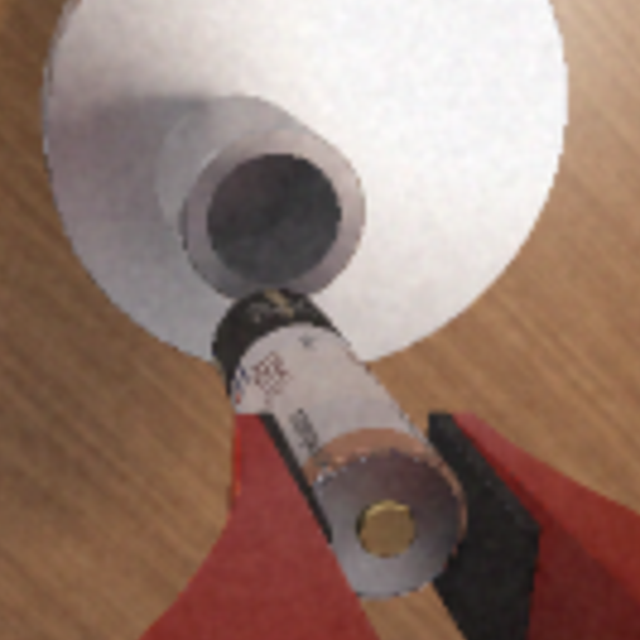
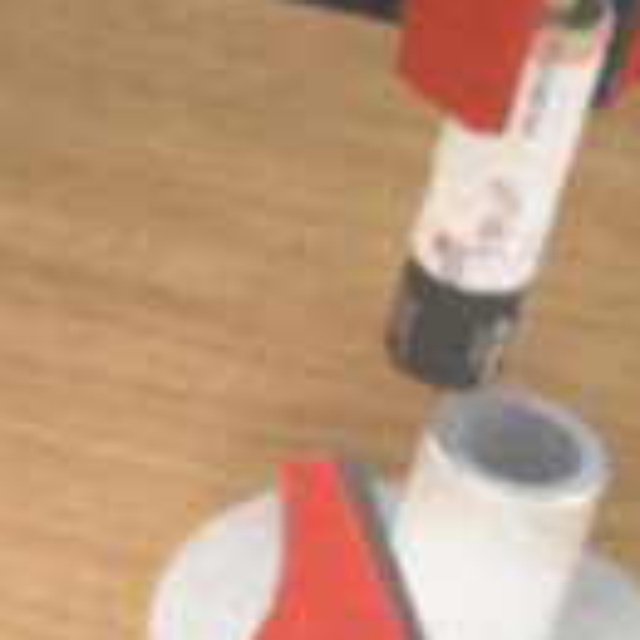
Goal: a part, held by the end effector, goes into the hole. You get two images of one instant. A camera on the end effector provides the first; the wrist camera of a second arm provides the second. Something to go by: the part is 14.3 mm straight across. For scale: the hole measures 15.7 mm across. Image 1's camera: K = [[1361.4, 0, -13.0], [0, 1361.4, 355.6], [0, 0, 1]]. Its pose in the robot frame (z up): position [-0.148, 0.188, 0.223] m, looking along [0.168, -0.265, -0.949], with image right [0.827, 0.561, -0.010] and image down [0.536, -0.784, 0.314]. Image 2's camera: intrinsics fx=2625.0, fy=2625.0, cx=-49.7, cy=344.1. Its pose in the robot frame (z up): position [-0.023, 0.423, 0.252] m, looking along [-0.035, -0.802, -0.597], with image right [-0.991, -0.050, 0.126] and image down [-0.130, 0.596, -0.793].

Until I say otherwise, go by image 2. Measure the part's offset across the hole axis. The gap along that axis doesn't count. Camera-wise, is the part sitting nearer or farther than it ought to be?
farther

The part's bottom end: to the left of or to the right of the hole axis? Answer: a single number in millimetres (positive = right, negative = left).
-12

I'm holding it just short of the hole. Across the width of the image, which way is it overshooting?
To the left.

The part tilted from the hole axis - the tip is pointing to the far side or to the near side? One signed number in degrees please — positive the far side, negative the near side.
0
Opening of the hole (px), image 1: (273, 219)
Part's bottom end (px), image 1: (271, 345)
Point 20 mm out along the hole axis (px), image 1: (310, 261)
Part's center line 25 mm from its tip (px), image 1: (318, 420)
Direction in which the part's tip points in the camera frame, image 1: [0.01, -0.31, 0.95]
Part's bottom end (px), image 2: (441, 357)
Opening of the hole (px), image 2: (517, 443)
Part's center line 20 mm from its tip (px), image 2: (482, 222)
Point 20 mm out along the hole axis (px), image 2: (562, 308)
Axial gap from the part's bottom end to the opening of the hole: 2 mm
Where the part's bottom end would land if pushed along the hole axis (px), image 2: (436, 372)
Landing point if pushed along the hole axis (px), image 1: (268, 339)

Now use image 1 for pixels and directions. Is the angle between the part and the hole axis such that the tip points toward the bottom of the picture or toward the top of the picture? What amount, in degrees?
0°
